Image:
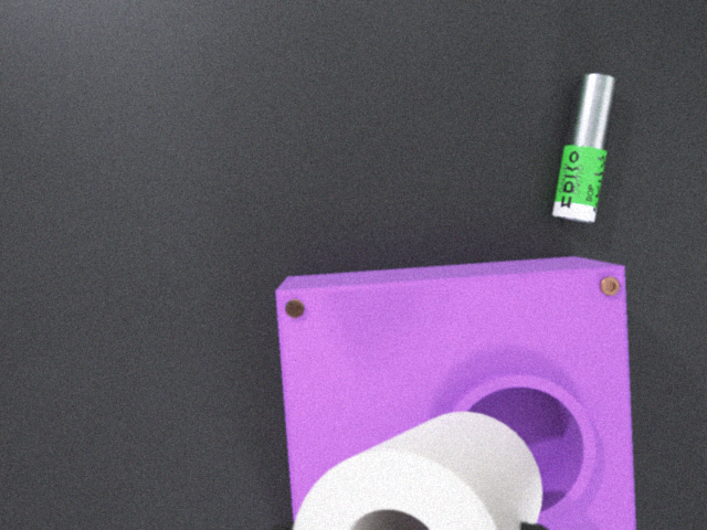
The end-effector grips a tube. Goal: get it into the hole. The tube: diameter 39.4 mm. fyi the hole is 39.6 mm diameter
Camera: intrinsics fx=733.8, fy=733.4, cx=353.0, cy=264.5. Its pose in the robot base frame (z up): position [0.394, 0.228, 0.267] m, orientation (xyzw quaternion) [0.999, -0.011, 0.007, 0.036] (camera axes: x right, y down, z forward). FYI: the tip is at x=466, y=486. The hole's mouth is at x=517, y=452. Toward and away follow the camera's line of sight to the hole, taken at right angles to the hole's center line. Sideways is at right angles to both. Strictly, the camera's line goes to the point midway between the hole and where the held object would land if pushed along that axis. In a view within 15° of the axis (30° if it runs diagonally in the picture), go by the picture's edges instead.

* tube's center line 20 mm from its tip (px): x=452, y=501
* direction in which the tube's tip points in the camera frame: [0.32, 0.09, 0.94]
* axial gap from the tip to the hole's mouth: 21 mm
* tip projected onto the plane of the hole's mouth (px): x=454, y=459
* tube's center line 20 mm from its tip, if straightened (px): x=480, y=517

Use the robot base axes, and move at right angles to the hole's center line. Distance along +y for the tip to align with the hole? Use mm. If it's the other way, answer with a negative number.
+2

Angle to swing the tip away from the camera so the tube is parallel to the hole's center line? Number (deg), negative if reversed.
-18

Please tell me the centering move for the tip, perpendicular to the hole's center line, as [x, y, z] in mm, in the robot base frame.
[18.9, 1.7, 0.0]

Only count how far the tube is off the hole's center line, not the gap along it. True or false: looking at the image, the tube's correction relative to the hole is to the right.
True

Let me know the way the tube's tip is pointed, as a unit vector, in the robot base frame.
[0.33, -0.17, -0.93]

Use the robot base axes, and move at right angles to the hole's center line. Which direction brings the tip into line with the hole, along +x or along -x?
+x

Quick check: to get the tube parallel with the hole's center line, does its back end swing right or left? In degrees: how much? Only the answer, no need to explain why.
12 deg right

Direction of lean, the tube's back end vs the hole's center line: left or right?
left

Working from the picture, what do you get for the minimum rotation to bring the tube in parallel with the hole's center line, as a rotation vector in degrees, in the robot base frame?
[10, 20, 0]
